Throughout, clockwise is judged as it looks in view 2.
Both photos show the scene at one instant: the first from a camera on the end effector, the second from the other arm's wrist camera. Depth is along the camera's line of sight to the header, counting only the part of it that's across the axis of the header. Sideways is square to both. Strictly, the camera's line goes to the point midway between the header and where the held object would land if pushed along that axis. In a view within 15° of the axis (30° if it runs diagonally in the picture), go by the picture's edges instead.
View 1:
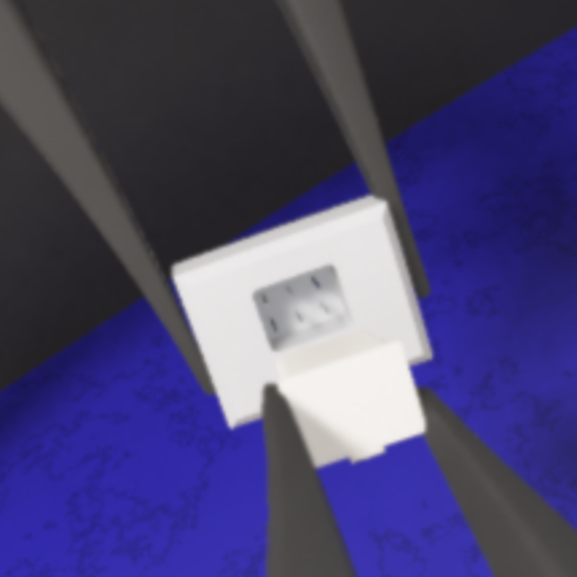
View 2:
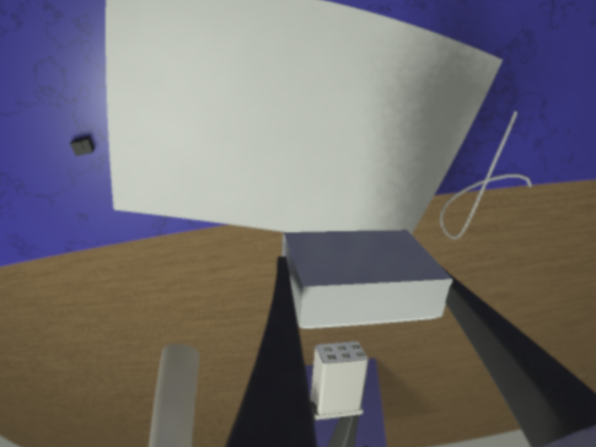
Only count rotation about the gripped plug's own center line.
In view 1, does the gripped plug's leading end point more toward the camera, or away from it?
away
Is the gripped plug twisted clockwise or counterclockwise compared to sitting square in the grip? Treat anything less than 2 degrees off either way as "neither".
clockwise
